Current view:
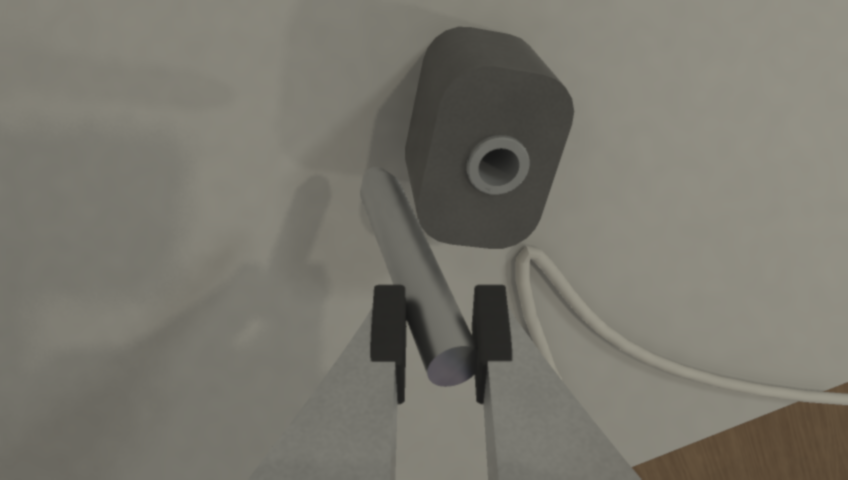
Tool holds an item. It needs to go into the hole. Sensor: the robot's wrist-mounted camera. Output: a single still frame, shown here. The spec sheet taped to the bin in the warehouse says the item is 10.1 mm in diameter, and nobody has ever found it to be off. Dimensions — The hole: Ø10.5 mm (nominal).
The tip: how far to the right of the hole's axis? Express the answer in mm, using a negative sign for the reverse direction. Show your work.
Tip at x=375, y=178, hole at x=498, y=167
Gap along the axis ≈ 0.8 mm
Pushed straight in, it lands at x=374, y=176
Its miss has a component of 121.5 px left
Scale that way ≈ 4.03 px/mm
Offset = 121.5 / 4.03 = 30.1 mm
=> -30.1

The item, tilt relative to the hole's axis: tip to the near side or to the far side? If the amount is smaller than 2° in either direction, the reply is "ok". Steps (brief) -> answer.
Tip at x=375, y=178
50 mm back along its center line: x=433, y=316
If it were straight, that would be at x=390, y=301
The difference has a component of 29.0 px to the far side
At about 4.25 px/mm, that's 29.0 / 4.25 = 6.8 mm
Its back end leans asin(6.8 / 50) = 8° that way, so its tip points to the near side
=> Near side

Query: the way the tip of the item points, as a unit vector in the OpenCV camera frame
[-0.28, -0.59, 0.76]

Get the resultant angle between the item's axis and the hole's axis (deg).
11
